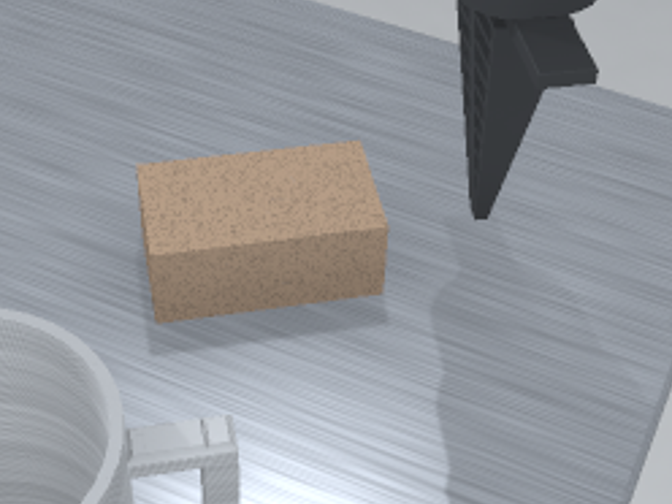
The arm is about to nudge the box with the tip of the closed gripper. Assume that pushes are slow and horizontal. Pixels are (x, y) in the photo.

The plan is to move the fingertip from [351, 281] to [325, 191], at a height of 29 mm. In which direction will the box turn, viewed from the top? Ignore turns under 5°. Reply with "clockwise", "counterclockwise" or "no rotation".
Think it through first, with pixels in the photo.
In the photo, it goes mostly up.
The center of mass is at [260, 229]. Projected to the push's height, it's at [260, 204].
The push's line passes right of the center of mass.
Pushing up, right of the center of mass, turns it counterclockwise.
Answer: counterclockwise
